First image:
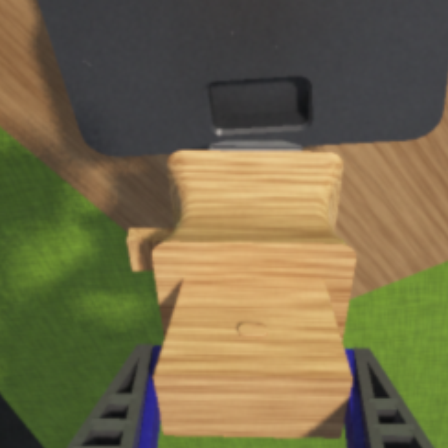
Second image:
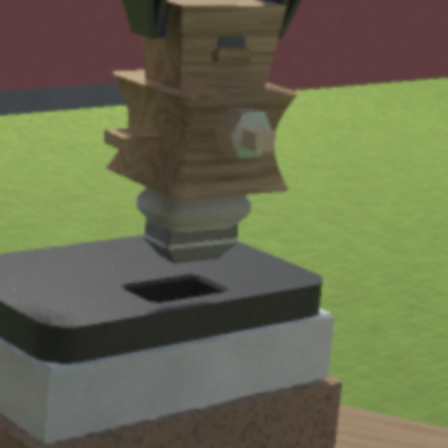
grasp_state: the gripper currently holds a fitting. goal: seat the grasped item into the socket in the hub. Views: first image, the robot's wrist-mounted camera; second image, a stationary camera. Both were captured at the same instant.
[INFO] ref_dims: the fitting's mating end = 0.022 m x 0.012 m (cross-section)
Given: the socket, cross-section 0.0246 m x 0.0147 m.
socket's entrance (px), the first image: (259, 106)
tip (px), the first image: (255, 152)
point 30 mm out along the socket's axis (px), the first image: (258, 188)
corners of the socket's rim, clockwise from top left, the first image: (206, 85), (307, 78), (309, 127), (213, 132)
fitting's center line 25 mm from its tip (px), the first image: (254, 226)
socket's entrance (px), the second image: (175, 288)
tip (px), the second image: (189, 257)
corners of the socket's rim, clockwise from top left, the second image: (121, 286), (194, 274), (228, 290), (154, 302)
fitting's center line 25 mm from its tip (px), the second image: (197, 162)
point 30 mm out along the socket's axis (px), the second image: (185, 177)
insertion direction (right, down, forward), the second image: [-0.09, 0.98, 0.16]
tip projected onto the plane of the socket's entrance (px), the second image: (185, 295)
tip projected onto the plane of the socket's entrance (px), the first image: (255, 126)

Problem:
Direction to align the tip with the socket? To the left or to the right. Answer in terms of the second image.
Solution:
left

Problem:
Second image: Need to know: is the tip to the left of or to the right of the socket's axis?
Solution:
right

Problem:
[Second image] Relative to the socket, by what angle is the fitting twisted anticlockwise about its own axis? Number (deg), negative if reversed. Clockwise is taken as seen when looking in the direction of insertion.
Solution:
-5

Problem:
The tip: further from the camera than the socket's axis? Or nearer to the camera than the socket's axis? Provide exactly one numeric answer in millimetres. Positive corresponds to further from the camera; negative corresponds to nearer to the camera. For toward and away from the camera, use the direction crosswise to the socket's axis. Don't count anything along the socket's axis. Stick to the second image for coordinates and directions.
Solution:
-5.6
